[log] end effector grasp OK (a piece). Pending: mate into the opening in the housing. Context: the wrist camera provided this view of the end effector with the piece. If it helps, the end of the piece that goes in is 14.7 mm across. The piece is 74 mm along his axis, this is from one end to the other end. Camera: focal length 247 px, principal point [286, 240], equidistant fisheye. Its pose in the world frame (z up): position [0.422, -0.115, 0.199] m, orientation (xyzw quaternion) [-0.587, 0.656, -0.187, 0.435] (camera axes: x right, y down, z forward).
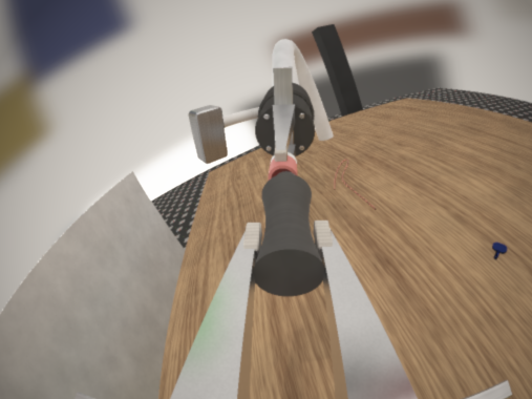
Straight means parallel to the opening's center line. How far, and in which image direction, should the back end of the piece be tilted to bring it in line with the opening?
2° to the left
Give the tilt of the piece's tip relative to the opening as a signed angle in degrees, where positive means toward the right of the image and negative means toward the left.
-2°
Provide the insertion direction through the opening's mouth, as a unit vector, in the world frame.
[1.00, 0.02, 0.09]
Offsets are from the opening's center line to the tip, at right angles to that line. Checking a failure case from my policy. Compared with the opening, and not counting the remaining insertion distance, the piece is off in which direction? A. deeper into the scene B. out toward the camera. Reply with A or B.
B
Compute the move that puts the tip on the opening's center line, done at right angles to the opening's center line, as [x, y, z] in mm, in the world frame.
[0.1, 3.3, -1.8]
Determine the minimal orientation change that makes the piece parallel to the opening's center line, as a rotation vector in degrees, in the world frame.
[0, 1, -2]
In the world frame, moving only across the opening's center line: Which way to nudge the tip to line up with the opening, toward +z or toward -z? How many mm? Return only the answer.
-z, 1.8 mm
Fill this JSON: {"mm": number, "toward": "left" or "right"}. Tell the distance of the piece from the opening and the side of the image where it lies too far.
{"mm": 2.3, "toward": "right"}
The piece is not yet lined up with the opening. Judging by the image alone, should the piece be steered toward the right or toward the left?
Toward the left
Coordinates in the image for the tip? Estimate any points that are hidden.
[286, 181]
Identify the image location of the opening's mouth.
[282, 178]
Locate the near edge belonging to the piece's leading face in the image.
[286, 171]
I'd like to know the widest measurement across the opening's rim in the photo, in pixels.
23 px
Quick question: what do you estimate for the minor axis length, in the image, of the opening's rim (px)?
20 px
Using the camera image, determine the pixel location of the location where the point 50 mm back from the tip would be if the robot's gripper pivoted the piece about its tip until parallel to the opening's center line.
[283, 234]
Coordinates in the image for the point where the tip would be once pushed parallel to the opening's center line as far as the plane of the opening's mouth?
[286, 174]
